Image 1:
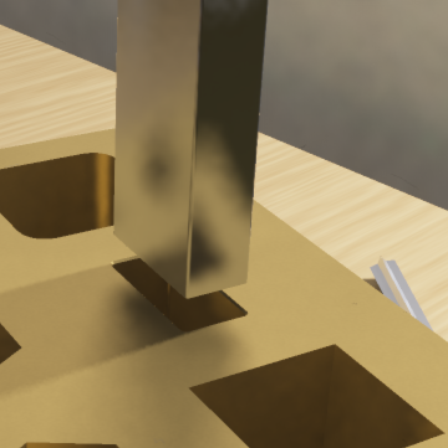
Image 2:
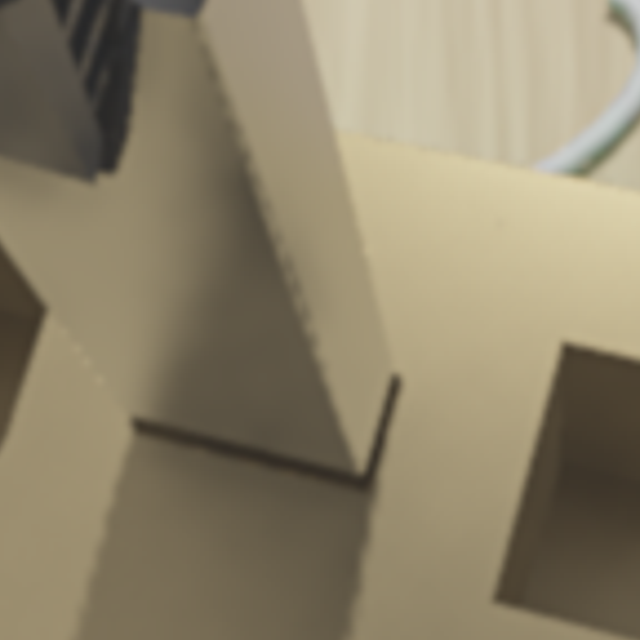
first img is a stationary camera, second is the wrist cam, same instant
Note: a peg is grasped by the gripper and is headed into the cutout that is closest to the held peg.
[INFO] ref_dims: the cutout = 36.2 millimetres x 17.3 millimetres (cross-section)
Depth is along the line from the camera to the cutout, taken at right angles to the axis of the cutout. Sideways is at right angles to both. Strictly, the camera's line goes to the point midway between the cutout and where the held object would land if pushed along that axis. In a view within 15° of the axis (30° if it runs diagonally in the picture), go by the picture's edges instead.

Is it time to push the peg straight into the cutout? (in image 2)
Yes. It's lined up and straight, so guide it straight in.
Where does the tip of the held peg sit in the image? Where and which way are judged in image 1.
x=178, y=257
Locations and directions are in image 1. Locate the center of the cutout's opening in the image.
x=177, y=287
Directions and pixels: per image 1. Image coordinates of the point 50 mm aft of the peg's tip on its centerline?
x=187, y=58
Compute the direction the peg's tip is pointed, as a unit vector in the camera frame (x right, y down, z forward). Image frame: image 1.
[-0.07, 0.87, 0.49]
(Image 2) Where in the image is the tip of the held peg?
x=255, y=387
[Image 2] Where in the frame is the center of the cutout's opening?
x=263, y=403
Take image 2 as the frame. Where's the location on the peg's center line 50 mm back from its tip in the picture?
x=198, y=267
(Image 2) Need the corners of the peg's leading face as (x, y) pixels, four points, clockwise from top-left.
x=154, y=304, x=395, y=361, x=362, y=474, x=119, y=412
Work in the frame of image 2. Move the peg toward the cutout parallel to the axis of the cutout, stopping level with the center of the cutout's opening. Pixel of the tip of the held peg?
x=263, y=403
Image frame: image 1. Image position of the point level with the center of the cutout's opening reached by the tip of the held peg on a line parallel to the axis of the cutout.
x=177, y=287
